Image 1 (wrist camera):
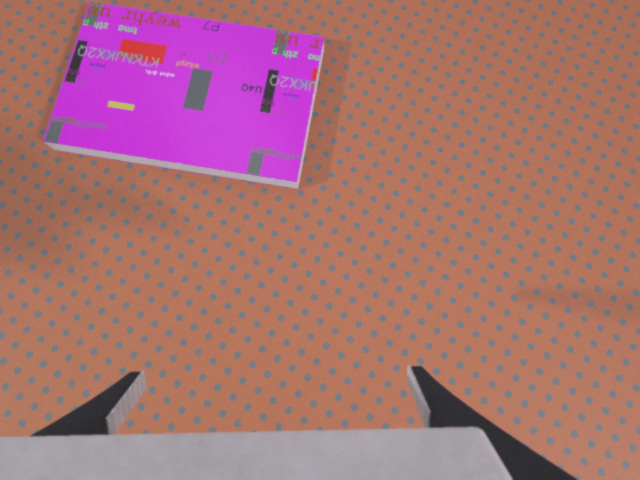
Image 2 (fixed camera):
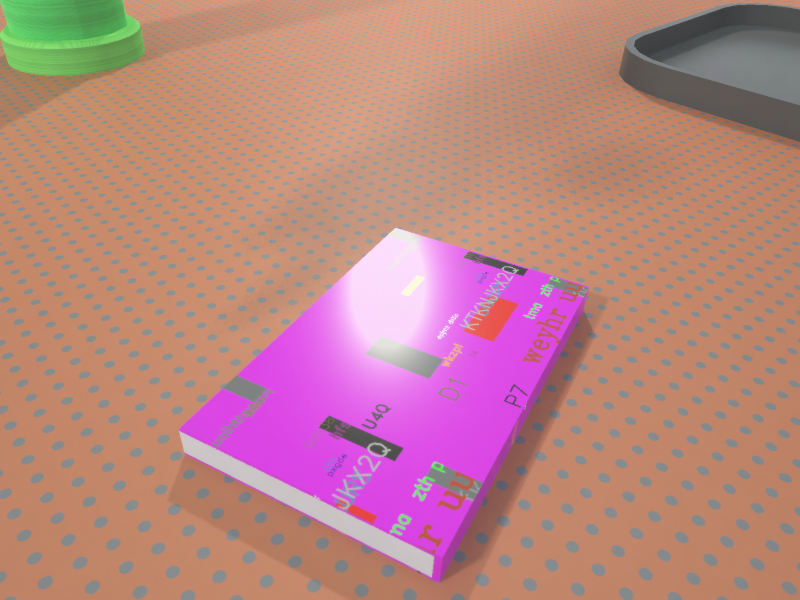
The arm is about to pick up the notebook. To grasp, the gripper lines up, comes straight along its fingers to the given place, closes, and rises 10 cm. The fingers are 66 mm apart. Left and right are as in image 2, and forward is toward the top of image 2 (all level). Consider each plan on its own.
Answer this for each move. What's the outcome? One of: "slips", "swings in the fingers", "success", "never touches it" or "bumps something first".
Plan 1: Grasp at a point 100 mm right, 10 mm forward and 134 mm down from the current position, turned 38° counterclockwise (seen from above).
bumps something first
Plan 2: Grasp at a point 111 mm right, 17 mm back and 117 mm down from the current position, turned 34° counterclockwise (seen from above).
bumps something first
